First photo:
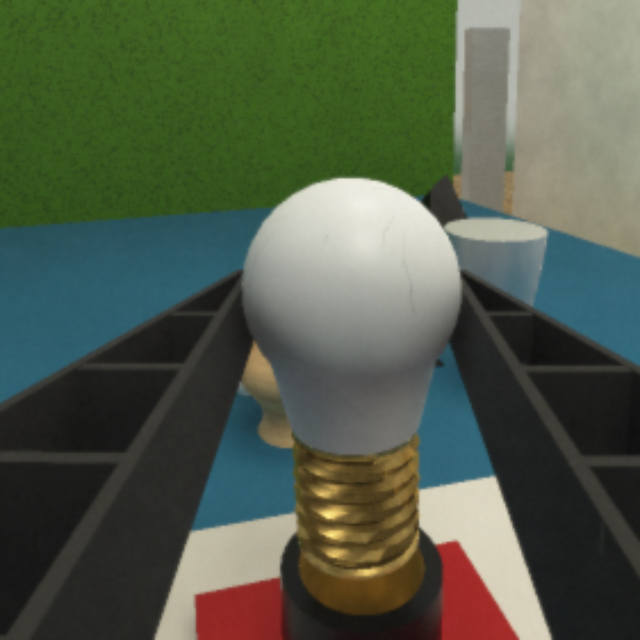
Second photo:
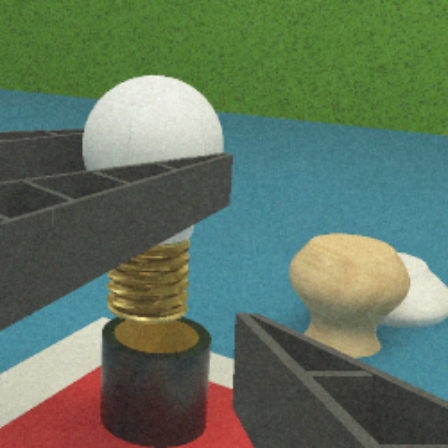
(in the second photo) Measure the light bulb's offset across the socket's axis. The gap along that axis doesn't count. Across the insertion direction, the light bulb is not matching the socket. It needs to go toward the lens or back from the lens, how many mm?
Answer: Back from the lens, 2.0 mm.
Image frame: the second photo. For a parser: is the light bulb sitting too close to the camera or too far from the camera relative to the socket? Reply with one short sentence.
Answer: It is too close to the camera.
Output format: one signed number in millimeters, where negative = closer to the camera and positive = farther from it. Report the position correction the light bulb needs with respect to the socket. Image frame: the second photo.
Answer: 2.0
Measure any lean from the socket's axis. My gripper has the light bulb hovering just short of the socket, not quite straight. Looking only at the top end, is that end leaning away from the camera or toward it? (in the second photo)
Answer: Away from the camera.
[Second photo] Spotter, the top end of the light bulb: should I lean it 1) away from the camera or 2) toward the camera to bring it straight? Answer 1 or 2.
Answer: 2
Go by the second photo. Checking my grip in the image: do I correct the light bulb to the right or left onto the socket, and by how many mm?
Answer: Right, 3.2 mm
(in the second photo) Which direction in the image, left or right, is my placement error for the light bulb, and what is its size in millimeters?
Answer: Left, 3.2 mm
